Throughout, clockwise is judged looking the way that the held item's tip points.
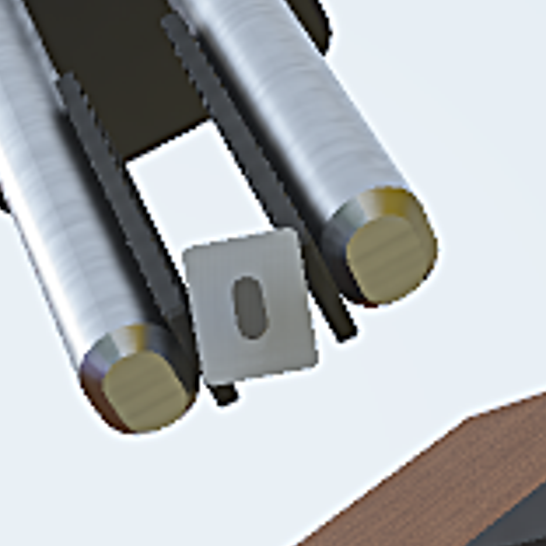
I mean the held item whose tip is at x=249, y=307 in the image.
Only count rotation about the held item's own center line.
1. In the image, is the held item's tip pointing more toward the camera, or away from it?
toward
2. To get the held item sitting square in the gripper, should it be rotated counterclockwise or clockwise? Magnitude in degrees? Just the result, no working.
18° clockwise
